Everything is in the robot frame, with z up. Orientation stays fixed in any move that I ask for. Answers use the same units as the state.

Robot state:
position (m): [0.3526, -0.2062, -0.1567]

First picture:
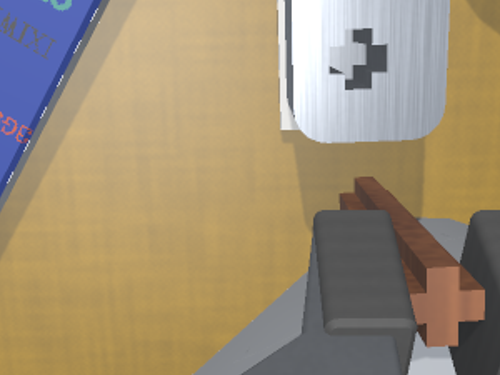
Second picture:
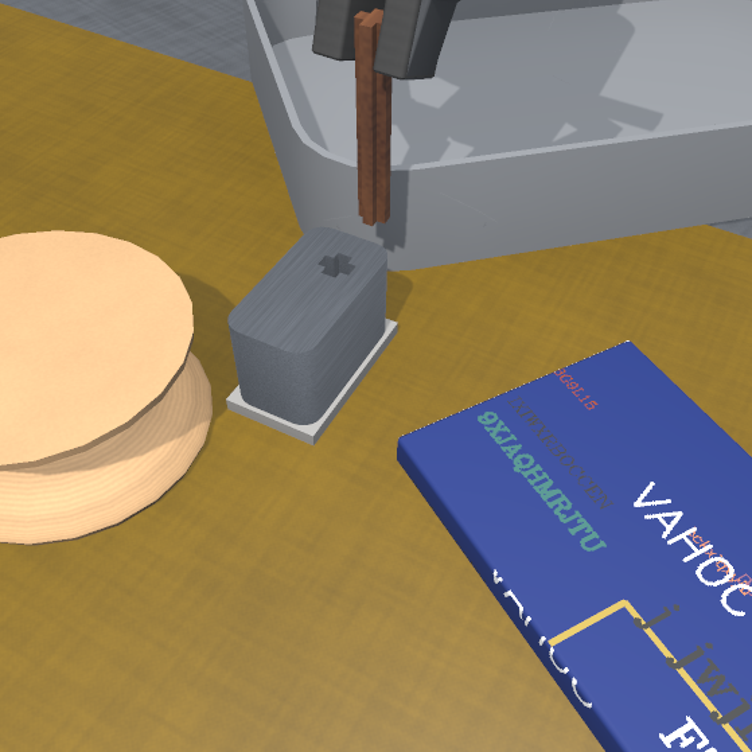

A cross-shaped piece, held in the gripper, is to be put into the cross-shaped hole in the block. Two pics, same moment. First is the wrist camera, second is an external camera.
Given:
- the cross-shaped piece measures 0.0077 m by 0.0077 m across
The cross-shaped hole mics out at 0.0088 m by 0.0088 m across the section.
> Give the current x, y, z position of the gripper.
[0.3526, -0.2062, -0.1567]

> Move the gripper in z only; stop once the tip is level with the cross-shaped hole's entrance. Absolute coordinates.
[0.3526, -0.2062, -0.1570]
